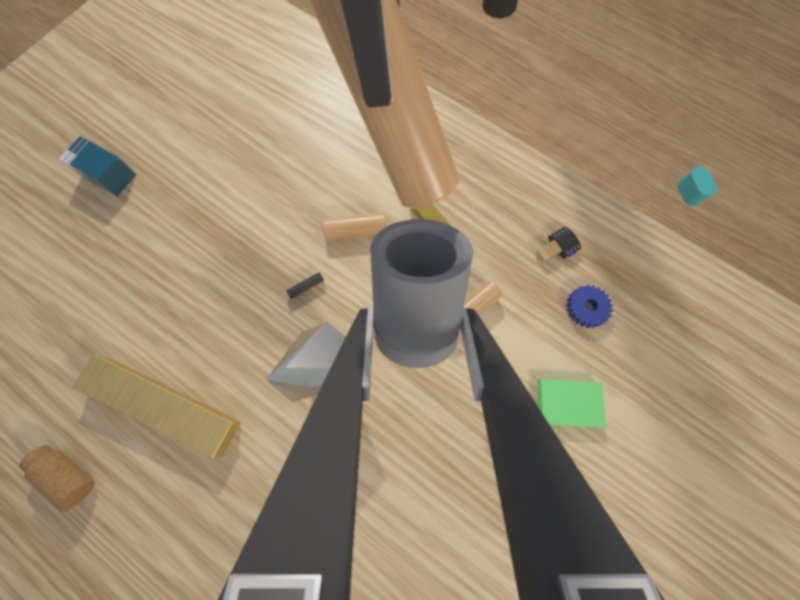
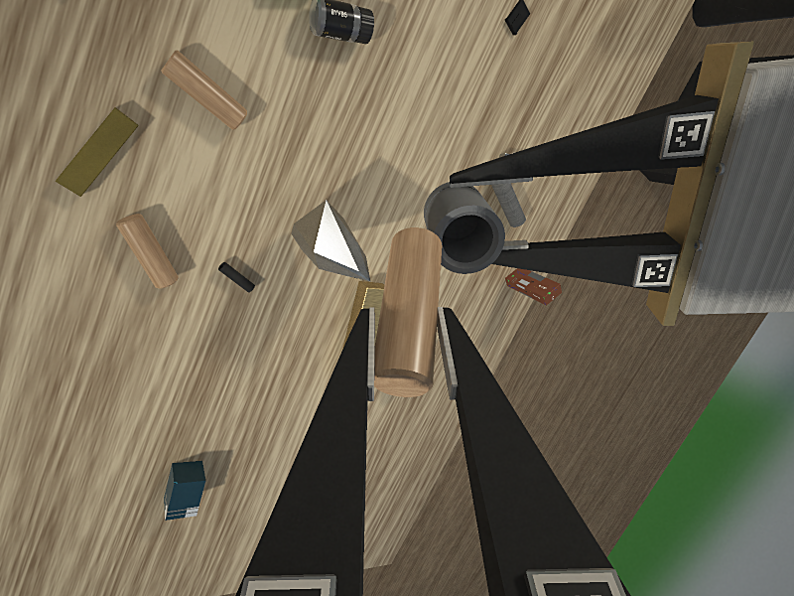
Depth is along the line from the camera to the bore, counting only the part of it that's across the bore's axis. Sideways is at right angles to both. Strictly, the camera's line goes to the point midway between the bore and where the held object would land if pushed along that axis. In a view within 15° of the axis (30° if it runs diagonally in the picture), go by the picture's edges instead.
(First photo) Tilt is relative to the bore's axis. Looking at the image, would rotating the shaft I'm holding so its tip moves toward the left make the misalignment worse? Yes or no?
No
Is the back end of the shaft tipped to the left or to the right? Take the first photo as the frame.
left
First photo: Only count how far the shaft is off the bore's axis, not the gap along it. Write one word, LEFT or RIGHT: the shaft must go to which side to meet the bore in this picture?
LEFT
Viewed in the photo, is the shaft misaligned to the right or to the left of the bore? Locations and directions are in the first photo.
Right
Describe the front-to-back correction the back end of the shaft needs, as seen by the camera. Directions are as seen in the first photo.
Leaning toward the camera
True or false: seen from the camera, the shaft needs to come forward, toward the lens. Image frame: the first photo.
True
